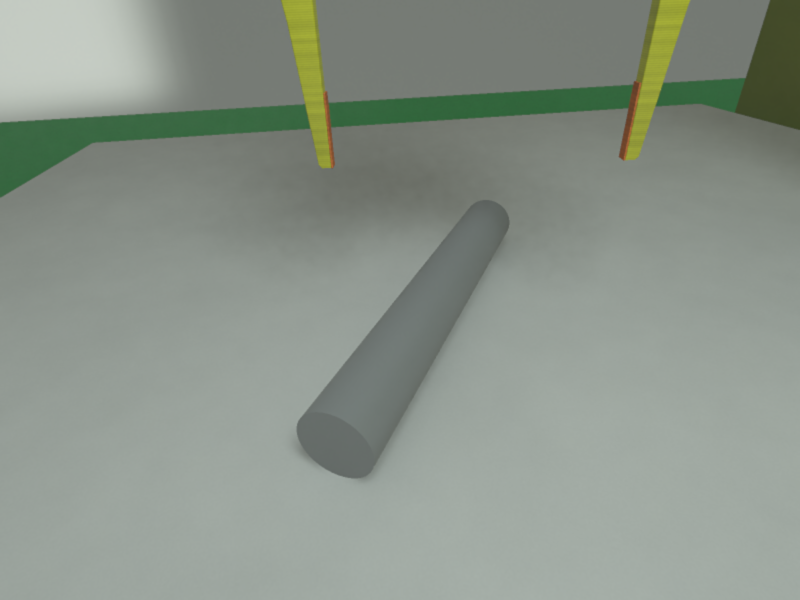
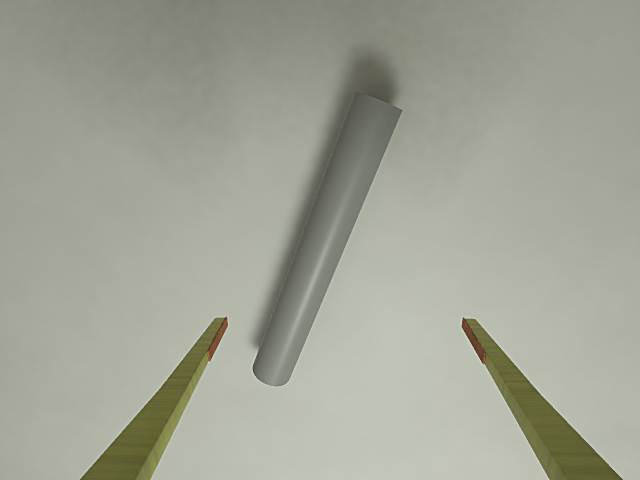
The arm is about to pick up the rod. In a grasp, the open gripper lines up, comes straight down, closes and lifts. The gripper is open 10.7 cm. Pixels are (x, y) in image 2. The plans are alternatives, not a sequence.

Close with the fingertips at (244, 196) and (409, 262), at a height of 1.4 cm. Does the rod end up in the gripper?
Yes

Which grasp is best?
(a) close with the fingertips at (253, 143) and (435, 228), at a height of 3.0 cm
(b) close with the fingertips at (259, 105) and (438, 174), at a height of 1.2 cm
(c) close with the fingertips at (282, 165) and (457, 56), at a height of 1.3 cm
(b)

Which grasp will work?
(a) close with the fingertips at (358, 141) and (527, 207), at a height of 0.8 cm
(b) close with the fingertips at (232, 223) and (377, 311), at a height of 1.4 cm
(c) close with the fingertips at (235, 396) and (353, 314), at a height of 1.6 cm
(b)

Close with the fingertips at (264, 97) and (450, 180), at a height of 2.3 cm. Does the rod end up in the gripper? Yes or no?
No

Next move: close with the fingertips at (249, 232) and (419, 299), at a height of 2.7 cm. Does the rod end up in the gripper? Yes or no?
No

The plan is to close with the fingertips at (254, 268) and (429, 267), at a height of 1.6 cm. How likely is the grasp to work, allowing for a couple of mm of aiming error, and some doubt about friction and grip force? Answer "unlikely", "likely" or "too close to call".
too close to call
